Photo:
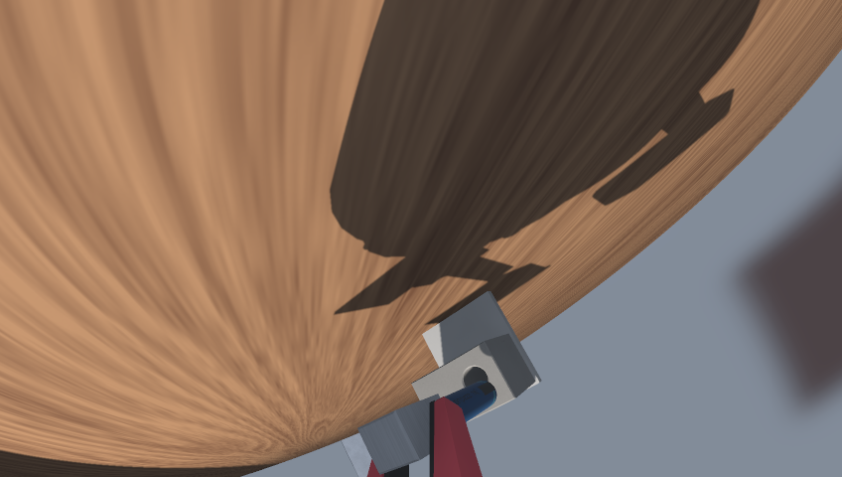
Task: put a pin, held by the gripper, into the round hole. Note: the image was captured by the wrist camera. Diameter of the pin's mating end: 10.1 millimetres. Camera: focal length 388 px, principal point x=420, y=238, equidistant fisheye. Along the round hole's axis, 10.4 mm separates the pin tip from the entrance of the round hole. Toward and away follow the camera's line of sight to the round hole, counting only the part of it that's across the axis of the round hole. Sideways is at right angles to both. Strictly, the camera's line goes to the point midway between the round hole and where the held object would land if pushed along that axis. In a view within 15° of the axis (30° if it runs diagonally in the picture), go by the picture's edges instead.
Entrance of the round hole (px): x=475, y=379
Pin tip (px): x=483, y=394
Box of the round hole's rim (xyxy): [462, 366, 487, 392]
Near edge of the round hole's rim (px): x=485, y=373
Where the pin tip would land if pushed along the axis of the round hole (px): x=493, y=387

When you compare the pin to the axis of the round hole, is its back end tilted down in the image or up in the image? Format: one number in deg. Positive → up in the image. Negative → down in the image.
1

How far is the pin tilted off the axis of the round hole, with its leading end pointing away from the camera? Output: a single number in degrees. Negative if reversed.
2

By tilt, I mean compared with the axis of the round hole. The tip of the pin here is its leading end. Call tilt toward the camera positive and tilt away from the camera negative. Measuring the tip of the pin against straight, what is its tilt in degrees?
-2°

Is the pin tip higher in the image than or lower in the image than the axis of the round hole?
Lower

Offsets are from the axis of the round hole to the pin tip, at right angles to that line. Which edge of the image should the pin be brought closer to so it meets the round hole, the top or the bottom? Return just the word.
top

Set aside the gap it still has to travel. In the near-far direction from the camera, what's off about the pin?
It's too near the camera.

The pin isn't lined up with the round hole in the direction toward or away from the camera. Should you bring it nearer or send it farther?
Farther
